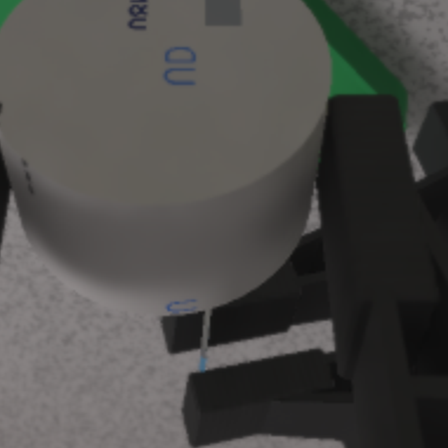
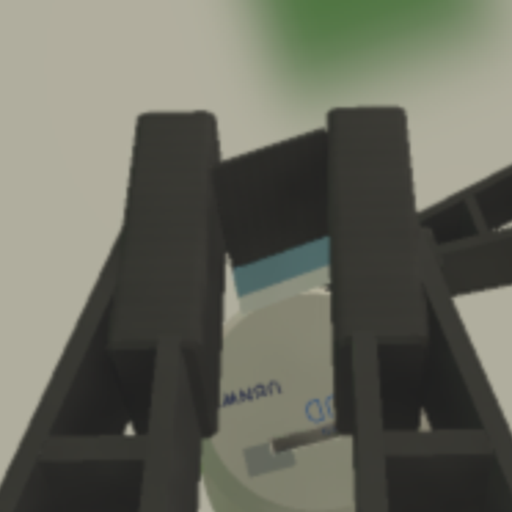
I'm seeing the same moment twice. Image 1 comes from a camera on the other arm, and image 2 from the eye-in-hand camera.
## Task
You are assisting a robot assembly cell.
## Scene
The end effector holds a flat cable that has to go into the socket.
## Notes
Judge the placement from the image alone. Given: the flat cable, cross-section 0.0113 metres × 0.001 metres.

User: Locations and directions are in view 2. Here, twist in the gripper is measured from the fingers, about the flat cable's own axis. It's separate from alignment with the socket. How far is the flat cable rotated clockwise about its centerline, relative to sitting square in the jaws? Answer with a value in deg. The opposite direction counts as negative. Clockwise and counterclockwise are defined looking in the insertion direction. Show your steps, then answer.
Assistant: Across its leading end, its midline runs from (240, 311) to (334, 277)
Square in the fingers, that would run from (237, 295) to (337, 292)
So it's rolled about 20° counterclockwise
Answer: -20

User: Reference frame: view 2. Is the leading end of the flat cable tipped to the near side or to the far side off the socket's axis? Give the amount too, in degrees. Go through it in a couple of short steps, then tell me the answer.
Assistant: If it were straight, the flat cable would be seen about 27° from end-on
It's seen about 28° from end-on
Its back end leans 28 - 27 = 1° to the far side, so its leading end points to the near side
Answer: 1 degree to the near side

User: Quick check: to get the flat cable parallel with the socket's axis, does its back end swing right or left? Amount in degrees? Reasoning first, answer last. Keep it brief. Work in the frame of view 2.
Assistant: Leading end at (287, 294)
20 mm back along its center line: (274, 196)
If it were straight, that would be at (284, 199)
The difference has a component of 9.6 px left
At about 10.18 px/mm, that's 9.6 / 10.18 = 0.9 mm
Its back end leans asin(0.9 / 20) = 3° that way, so its leading end points right
Answer: 3 degrees right

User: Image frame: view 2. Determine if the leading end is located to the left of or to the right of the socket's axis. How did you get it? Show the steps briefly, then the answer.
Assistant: Leading end at (287, 294), socket at (312, 435)
Gap along the axis ≈ 46.4 mm
Pushed straight in, it lands at (293, 439)
Its miss has a component of 19.8 px left
Scale that way ≈ 6.78 px/mm
Offset = 19.8 / 6.78 = 2.9 mm
Answer: left

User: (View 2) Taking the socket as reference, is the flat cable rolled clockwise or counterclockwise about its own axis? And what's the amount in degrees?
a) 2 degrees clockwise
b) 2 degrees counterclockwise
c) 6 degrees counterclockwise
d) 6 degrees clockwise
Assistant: c

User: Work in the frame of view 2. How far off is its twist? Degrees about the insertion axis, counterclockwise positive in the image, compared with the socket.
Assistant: +6

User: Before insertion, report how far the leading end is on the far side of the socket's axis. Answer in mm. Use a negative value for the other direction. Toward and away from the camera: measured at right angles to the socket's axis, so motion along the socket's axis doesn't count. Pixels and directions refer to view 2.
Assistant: -0.5

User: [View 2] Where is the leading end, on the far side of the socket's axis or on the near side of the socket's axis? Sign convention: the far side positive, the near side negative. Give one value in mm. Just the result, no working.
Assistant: -0.5
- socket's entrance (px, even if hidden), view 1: (209, 177)
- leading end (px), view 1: (207, 317)
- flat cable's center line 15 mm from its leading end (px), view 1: (204, 351)
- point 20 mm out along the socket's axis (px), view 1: (209, 254)
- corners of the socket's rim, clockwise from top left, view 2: (270, 439), (350, 419), (354, 432), (273, 453)
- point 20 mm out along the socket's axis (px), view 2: (313, 382)
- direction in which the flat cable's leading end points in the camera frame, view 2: [0.07, 0.65, 0.76]
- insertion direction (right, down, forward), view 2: [0.02, 0.63, 0.77]
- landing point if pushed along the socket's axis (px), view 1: (208, 159)

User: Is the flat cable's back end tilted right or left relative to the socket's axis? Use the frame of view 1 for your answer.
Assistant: left

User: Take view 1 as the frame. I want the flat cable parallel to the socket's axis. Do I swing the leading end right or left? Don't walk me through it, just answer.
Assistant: left
